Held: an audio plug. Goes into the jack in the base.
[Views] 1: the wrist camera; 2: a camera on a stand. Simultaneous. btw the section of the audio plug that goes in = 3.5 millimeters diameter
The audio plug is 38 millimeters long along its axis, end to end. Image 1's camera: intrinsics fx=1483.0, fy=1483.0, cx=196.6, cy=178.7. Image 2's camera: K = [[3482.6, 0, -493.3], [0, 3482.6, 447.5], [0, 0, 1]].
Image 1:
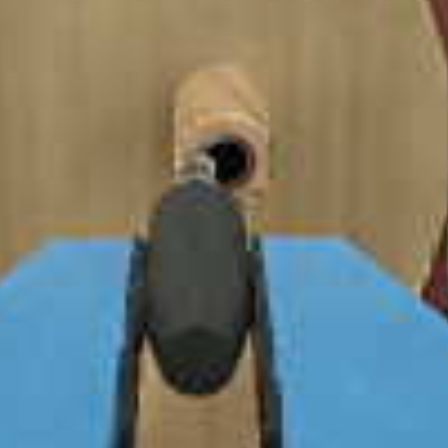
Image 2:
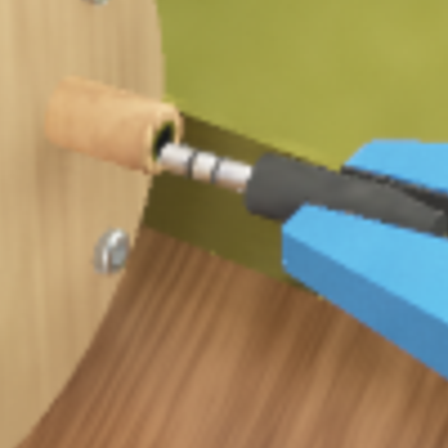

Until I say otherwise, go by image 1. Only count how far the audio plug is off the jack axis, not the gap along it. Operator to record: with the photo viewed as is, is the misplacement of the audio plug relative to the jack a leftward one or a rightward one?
Leftward

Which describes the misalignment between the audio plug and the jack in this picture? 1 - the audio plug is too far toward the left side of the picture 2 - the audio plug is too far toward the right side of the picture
1

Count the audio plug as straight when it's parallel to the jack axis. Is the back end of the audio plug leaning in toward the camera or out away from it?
toward
